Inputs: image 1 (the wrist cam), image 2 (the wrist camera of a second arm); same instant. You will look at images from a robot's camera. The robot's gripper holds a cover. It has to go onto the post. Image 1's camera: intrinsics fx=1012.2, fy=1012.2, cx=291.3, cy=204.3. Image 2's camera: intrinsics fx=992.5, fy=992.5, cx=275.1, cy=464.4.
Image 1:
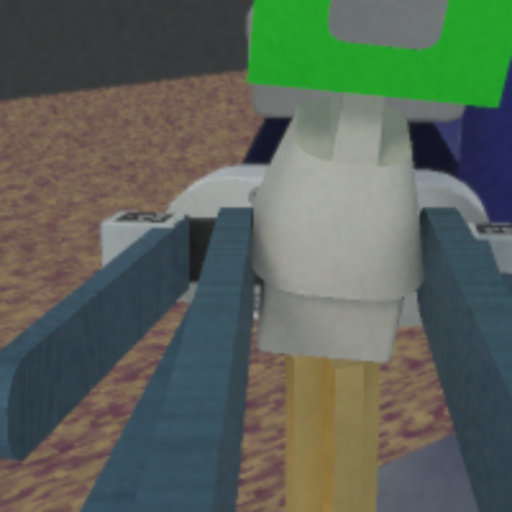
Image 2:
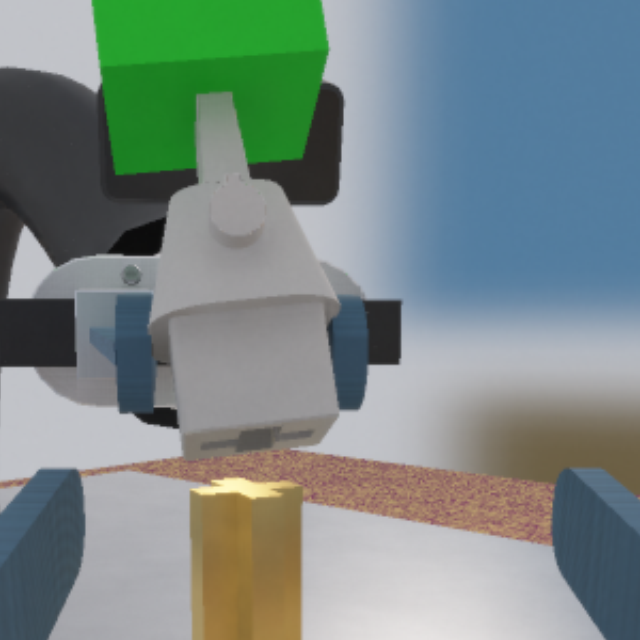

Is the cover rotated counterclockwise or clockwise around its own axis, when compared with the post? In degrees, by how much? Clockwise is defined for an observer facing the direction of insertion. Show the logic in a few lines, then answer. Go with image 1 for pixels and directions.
Across its bottom, its midline runs from [258, 307] to [387, 319]
Matched to the post, that would run from [261, 321] to [383, 305]
So it's rolled about 18° clockwise
So: 18 degrees clockwise

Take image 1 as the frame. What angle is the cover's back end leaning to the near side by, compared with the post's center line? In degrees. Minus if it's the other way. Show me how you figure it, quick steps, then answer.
If it were straight, the cover would be seen about 67° from end-on
It's seen about 49° from end-on
Its back end leans 67 - 49 = 18° to the near side, so its bottom points to the far side
So: 18

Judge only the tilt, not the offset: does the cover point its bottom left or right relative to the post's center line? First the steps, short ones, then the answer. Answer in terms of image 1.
Bottom at [323, 313]
30 mm back along its center line: [352, 135]
If it were straight, that would be at [325, 107]
The difference has a component of 26.2 px right
At about 7.64 px/mm, that's 26.2 / 7.64 = 3.4 mm
Its back end leans asin(3.4 / 30) = 7° that way, so its bottom points left
So: Left

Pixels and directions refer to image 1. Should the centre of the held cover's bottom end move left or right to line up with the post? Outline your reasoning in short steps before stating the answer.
Bottom at [323, 313], post at [333, 347]
Gap along the axis ≈ 5.8 mm
Pushed straight on, it lands at [323, 350]
Its miss has a component of 9.9 px left
Scale that way ≈ 6.86 px/mm
Offset = 9.9 / 6.86 = 1.4 mm
So: Right

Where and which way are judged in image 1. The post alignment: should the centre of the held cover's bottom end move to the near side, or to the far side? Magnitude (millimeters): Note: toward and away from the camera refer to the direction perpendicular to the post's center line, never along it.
1.1 mm to the far side
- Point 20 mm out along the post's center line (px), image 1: [334, 217]
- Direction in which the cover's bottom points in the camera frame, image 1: [-0.10, 0.81, 0.57]
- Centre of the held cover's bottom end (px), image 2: [257, 440]
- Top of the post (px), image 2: [246, 487]
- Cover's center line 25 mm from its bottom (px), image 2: [231, 251]
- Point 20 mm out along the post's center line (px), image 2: [245, 325]
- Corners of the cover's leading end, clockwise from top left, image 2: [183, 434], [341, 415], [320, 445], [183, 461]
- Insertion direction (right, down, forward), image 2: [0.00, 0.99, 0.15]
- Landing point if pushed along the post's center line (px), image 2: [257, 485]

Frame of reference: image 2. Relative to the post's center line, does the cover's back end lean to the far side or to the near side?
Far side

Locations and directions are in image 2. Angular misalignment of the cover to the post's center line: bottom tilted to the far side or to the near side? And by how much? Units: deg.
18 degrees to the near side
